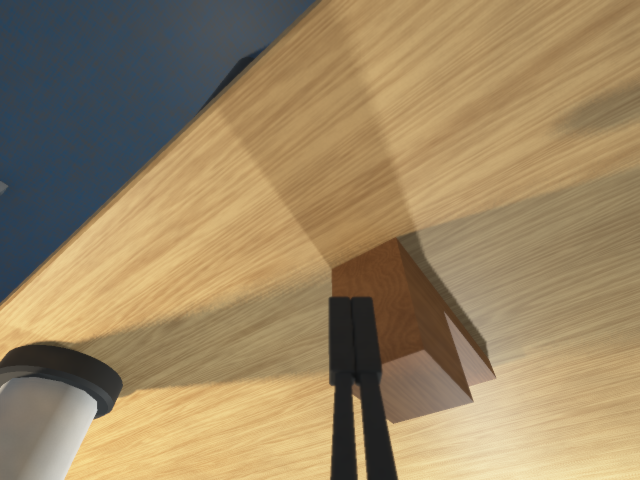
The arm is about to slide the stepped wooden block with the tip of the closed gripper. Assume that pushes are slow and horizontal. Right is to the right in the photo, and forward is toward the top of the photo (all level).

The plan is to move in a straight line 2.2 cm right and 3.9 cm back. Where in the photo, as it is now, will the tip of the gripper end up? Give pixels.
(392, 360)

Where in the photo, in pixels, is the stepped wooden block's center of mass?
(410, 335)

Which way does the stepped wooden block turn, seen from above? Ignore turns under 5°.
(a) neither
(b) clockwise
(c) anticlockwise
a

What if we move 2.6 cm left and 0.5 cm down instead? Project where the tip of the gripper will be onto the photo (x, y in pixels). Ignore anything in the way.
(283, 294)

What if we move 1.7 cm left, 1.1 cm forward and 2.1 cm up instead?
(301, 332)

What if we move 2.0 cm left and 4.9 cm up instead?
(285, 444)

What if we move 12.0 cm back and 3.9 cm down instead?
(336, 371)
